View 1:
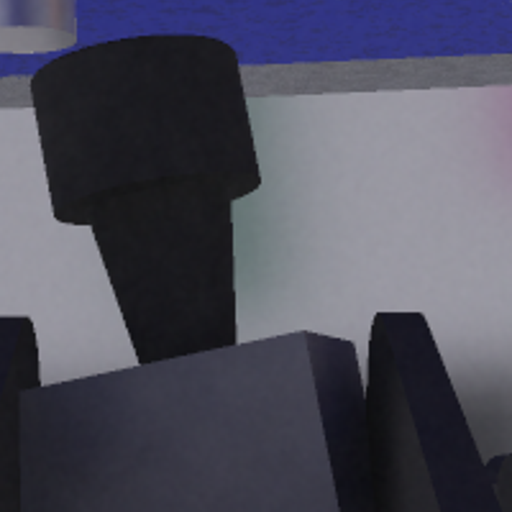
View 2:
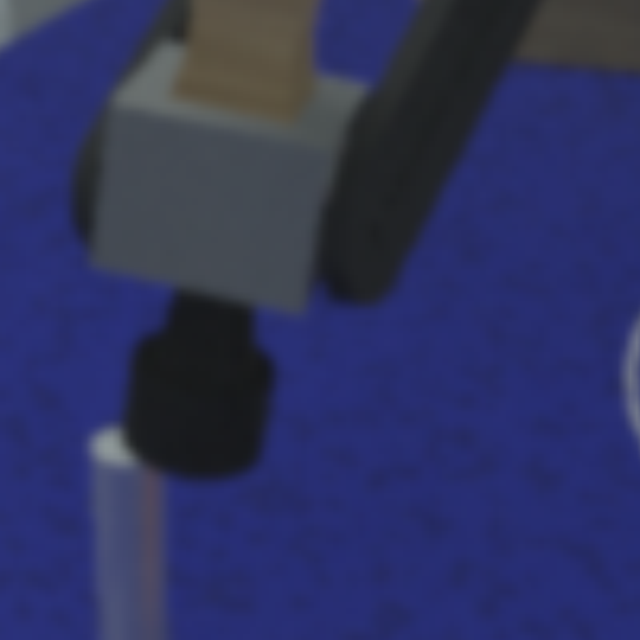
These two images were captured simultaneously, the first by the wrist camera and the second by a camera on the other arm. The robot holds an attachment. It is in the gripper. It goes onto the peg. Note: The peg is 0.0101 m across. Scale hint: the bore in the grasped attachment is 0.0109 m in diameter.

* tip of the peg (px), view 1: [22, 40]
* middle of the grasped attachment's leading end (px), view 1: [134, 68]
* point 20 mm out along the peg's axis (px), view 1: [33, 251]
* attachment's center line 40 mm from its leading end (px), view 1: [212, 482]
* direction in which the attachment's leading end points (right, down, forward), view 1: [-0.20, -0.98, 0.08]
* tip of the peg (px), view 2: [127, 445]
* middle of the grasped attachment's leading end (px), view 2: [191, 444]
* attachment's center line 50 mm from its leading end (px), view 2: [242, 101]
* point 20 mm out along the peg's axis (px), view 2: [123, 315]
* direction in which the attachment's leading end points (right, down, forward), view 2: [-0.10, 0.79, 0.61]
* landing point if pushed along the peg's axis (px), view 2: [191, 463]
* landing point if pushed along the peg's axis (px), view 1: [132, 37]

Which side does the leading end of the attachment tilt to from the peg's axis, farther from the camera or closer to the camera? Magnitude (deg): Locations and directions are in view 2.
farther, 0.8°

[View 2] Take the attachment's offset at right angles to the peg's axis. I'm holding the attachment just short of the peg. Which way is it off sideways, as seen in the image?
Right.

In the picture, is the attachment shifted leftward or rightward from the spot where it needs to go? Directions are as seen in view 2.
It's shifted rightward.

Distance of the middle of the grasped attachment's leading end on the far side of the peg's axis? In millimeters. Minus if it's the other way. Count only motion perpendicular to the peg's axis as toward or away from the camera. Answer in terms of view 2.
-5.4

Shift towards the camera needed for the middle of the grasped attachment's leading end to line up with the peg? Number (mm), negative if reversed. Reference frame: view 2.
-5.4

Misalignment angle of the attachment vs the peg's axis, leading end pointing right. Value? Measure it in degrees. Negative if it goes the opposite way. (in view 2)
-8.1

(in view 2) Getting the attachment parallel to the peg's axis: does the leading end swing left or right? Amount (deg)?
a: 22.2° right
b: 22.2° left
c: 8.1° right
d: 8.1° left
c

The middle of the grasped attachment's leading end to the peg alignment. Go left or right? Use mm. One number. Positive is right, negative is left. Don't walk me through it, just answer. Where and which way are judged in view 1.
-10.2

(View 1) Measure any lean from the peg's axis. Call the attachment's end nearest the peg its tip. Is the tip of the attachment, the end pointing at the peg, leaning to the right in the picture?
No

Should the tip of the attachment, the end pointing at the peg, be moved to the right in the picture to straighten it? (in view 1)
Yes

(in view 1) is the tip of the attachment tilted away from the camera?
yes

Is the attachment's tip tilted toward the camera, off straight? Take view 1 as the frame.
No.
